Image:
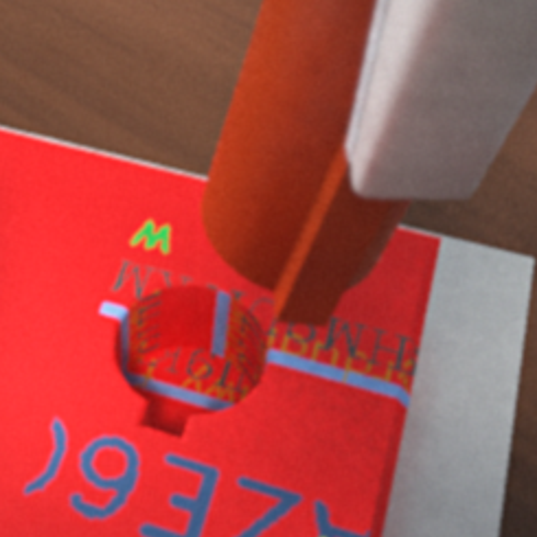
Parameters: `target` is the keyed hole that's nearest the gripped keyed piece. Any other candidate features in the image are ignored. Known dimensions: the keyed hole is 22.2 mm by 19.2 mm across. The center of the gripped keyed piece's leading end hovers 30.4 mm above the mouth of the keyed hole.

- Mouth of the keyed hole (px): (191, 344)
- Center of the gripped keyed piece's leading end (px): (290, 223)
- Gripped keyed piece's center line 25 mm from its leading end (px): (364, 48)
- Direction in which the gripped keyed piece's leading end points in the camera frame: [-0.10, 0.63, 0.77]
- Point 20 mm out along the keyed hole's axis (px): (198, 246)
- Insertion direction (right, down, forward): [0.04, 0.67, 0.74]
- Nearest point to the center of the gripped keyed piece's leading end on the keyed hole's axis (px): (203, 185)
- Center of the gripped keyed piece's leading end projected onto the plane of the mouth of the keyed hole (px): (263, 381)
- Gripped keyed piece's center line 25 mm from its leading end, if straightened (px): (321, 37)
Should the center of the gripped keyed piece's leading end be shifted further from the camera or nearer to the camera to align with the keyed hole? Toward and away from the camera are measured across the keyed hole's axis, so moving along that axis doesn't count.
Further
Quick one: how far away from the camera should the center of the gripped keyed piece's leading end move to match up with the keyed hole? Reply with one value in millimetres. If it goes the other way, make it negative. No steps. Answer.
+3.7
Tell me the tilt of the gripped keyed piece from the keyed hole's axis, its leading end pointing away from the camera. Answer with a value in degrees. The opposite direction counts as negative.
+1
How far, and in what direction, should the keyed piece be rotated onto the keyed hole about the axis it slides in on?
17 degrees clockwise
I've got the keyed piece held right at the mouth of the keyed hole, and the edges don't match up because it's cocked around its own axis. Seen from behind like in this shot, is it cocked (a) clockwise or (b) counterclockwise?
b
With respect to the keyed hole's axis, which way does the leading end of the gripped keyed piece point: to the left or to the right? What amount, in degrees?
Left, 8°
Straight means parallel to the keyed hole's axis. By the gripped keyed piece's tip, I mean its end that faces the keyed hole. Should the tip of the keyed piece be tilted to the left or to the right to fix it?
The tip should be tilted to the right.
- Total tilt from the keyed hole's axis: 8°
